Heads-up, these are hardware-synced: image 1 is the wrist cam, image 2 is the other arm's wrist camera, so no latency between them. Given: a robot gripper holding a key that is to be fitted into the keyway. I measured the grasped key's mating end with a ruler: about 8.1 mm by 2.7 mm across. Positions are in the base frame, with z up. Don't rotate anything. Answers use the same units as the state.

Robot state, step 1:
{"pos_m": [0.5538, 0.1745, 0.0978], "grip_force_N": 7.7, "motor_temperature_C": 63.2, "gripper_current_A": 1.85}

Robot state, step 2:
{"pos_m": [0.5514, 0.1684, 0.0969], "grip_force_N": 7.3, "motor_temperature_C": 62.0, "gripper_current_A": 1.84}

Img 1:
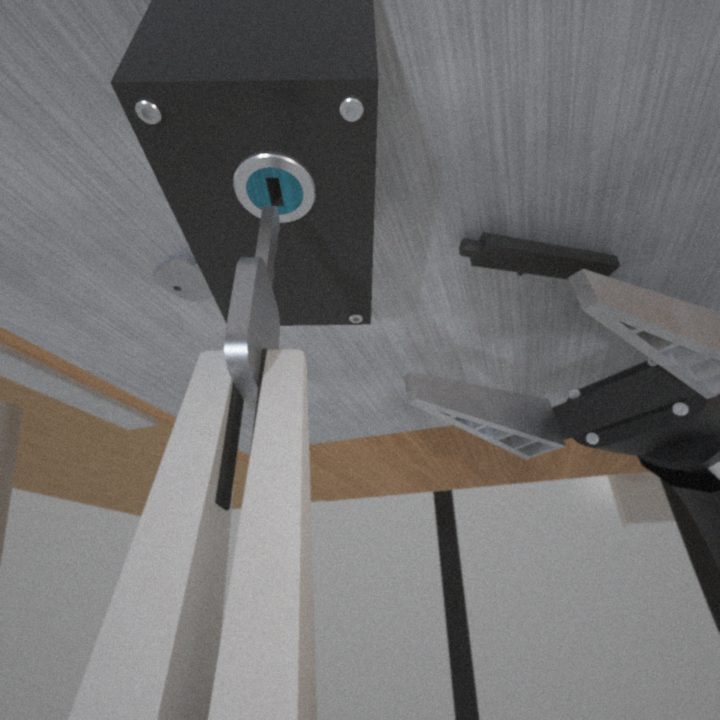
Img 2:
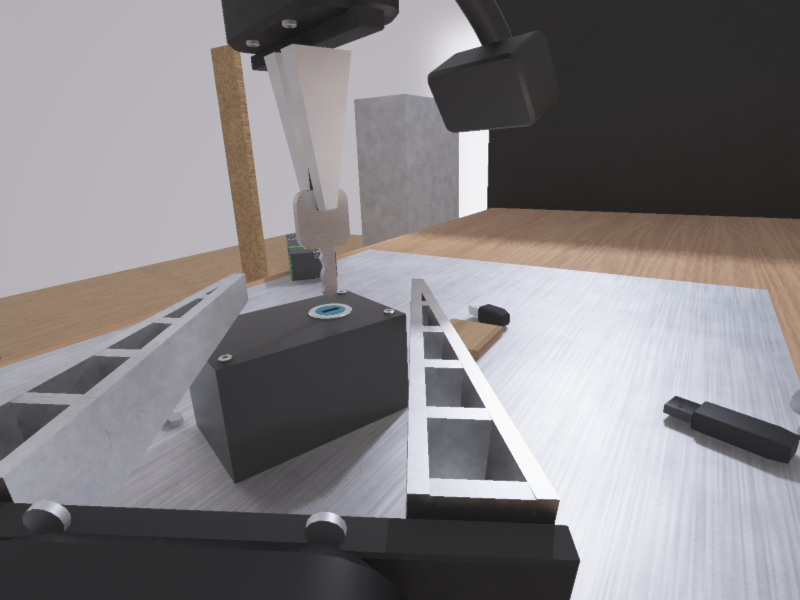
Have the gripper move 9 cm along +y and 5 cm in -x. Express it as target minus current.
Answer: [-0.0500, 0.0900, 0.0000]
